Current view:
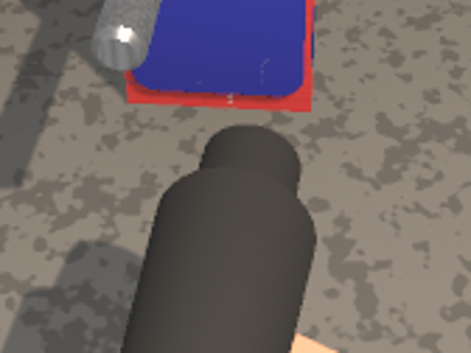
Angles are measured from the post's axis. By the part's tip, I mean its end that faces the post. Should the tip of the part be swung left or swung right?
It should be swung left.
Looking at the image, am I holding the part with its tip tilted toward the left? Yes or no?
No
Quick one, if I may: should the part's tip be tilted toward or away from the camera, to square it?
Toward
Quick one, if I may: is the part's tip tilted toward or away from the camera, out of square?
Away
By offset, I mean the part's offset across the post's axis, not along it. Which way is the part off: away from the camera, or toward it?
away
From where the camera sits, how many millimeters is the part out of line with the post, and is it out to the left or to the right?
23 mm, to the right
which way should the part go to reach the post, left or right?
left
